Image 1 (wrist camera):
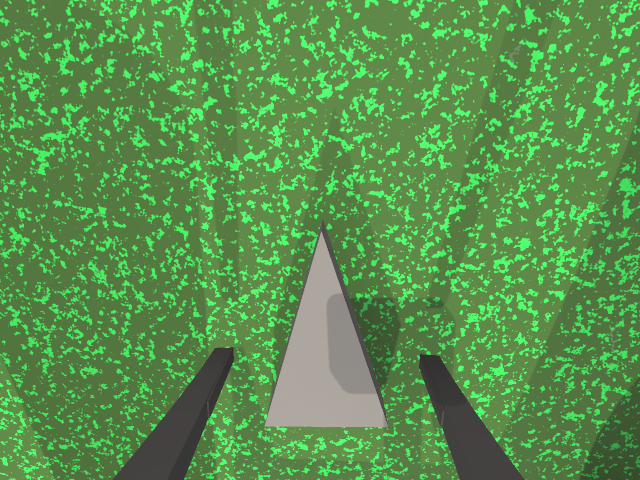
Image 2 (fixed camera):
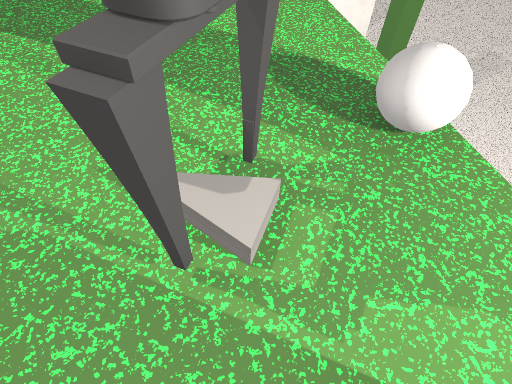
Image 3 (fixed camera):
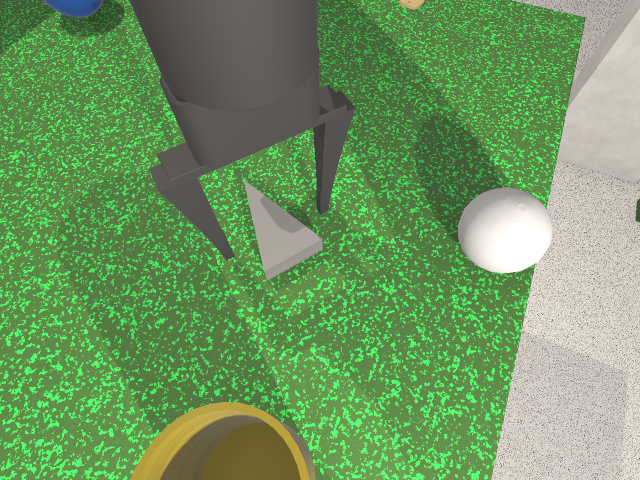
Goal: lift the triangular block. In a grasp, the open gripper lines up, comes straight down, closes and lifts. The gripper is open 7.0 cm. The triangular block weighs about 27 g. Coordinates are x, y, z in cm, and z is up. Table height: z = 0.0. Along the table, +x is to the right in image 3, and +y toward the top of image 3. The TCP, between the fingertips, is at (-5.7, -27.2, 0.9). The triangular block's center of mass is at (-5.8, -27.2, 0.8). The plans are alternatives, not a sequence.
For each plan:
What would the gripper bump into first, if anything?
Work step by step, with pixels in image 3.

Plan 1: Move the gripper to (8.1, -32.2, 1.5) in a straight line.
Path of the gripper's tip: (277, 232) to (482, 293)
Height above the table: 0.9 cm to 1.5 cm
After 2.2 cm, a finger hits the triangular block at (262, 262).
Answer: The triangular block

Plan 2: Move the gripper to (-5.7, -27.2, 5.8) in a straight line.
Path of the gripper's tip: (277, 232) to (269, 193)
Height above the table: 0.9 cm to 5.8 cm
Nothing is in the way.
Answer: Nothing

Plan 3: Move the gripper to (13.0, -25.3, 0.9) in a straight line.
Path of the gripper's tip: (277, 232) to (526, 210)
Height above the table: 0.9 cm to 0.9 cm
After 1.9 cm, a finger hits the triangular block at (260, 250).
Answer: The triangular block
